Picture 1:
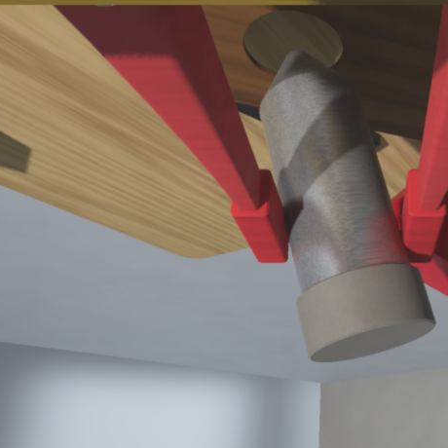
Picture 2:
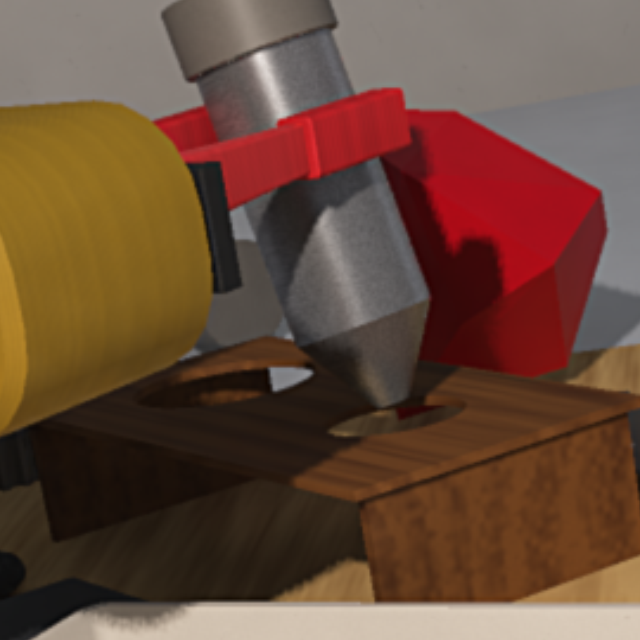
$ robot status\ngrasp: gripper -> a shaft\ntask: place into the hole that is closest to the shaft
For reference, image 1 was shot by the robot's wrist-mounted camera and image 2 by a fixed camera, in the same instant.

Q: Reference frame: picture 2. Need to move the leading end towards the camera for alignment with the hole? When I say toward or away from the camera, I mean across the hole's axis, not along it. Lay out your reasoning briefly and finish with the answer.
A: Picture 2: leading end at (393, 402), hole at (394, 415)
Picture 1: leading end at (296, 58), hole at (293, 48)
Let g be the gap along the axis, d the offset away from picture 2's camera, and s the offset to the right in picture 2
s ≈ 0.2 mm
In picture 2 it looks 2.7 mm out along the axis: 0.97 g + 0.23 d = 2.7
In picture 1 it looks 1.2 mm across the axis (right is positive): 0.74 d - 0.68 s = 1.2
Solving: g = 2.4 mm, d = 1.8 mm
Answer: yes

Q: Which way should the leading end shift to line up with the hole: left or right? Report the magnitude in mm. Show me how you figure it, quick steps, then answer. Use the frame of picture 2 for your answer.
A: Leading end at (393, 402), hole at (394, 415)
Gap along the axis ≈ 2.4 mm
Pushed straight in, it lands at (395, 413)
Its miss has a component of 0.9 px right
Scale that way ≈ 4.69 px/mm
Offset = 0.9 / 4.69 = 0.2 mm
Answer: left, 0.2 mm

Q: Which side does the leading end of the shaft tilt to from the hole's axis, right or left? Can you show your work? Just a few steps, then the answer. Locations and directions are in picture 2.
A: Leading end at (393, 402)
50 mm back along its center line: (310, 180)
If it were straight, that would be at (356, 170)
The difference has a component of 47.2 px left
At about 4.78 px/mm, that's 47.2 / 4.78 = 9.9 mm
Its back end leans asin(9.9 / 50) = 11° that way, so its leading end points right
Answer: right

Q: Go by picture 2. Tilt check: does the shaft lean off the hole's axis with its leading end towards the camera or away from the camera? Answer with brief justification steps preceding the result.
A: If it were straight, the shaft would be seen about 77° from end-on
It's seen about 87° from end-on
Its back end leans 87 - 77 = 10° away from the camera, so its leading end points towards the camera
Answer: towards
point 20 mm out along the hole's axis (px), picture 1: (290, 102)
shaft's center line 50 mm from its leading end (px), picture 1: (334, 197)
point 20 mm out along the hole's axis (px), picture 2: (380, 324)
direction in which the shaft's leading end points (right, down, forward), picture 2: [0.35, 0.93, 0.13]
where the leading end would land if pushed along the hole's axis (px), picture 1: (297, 52)
